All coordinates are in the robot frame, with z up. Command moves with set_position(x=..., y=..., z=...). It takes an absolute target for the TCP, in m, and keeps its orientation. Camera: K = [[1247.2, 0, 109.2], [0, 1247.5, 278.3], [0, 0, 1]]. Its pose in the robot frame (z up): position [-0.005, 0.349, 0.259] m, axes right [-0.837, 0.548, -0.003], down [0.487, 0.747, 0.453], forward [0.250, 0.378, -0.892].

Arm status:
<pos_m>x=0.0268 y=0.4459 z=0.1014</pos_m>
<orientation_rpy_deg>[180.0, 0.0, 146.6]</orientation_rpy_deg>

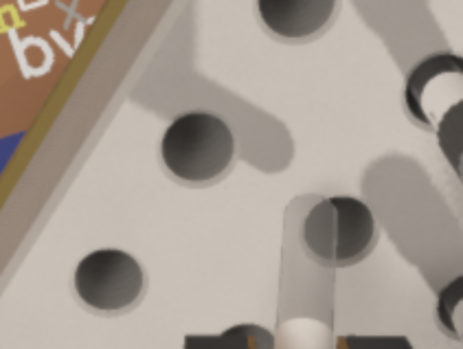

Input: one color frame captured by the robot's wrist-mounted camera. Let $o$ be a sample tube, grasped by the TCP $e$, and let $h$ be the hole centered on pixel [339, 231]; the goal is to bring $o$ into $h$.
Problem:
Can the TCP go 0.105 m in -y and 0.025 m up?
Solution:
set_position(x=0.0268, y=0.3409, z=0.1264)

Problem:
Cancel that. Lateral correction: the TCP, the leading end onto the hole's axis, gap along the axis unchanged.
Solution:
set_position(x=0.0253, y=0.4570, z=0.1014)
